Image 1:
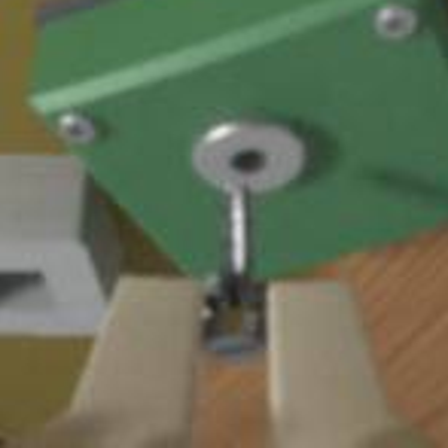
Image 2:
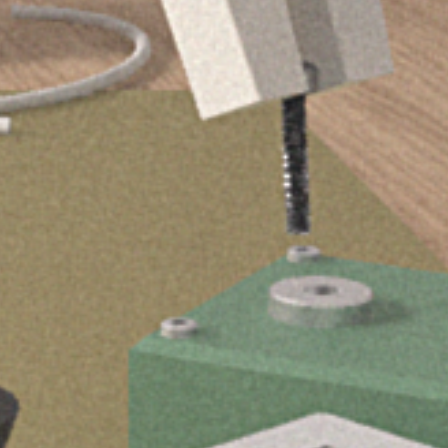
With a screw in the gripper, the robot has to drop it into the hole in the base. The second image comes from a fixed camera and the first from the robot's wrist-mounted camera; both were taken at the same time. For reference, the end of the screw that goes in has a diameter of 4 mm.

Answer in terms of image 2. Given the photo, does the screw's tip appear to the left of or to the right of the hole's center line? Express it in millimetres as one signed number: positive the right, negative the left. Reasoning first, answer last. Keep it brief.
Leading end at (298, 232), hole at (321, 289)
Gap along the axis ≈ 8.5 mm
Pushed straight in, it lands at (297, 286)
Its miss has a component of 24.3 px to the left
Scale that way ≈ 6.59 px/mm
Offset = 24.3 / 6.59 = 3.7 mm
So: -3.7
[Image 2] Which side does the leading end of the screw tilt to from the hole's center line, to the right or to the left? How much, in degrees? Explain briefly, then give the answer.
Leading end at (298, 232)
10 mm back along its center line: (296, 166)
If it were straight, that would be at (300, 166)
The difference has a component of 4.6 px to the left
At about 6.72 px/mm, that's 4.6 / 6.72 = 0.7 mm
Its rear end leans asin(0.7 / 10) = 4° that way, so its leading end points to the right
So: right, 4 deg
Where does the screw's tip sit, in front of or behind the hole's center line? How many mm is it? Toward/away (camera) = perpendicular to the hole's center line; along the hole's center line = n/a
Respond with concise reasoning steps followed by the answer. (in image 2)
Image 2: leading end at (298, 232), hole at (321, 289)
Image 1: leading end at (238, 194), hole at (249, 161)
Let g be the gap along the axis, d the offset away from image 2's camera, and s the offset to the right in image 2
s ≈ -3.7 mm
In image 2 it looks 8.5 mm out along the axis: 0.96 g + 0.27 d = 8.5
In image 1 it looks -1.8 mm across the axis (right is positive): 0.72 d + 0.69 s = -1.8
Solving: g = 8.6 mm, d = 1.0 mm
So: behind, 1.0 mm
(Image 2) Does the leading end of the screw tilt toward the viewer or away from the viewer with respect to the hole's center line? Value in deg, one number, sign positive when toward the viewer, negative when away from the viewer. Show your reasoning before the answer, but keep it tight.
If it were straight, the screw would be seen about 75° from end-on
It's seen about 75° from end-on
Its rear end leans 75 - 75 = 0°
So: 0
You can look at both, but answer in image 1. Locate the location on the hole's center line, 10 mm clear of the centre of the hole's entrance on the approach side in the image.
(253, 216)
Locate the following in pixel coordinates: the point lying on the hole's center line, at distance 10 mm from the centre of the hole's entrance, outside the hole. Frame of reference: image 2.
(323, 225)
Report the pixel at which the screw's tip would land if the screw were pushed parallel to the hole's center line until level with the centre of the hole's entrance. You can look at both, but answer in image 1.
(236, 147)
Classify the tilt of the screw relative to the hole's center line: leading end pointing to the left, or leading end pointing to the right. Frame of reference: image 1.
right
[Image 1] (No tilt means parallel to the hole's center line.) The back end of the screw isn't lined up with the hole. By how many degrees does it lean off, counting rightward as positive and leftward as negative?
-3°
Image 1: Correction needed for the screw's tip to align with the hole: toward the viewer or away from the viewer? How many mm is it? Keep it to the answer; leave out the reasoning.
away, 3.4 mm
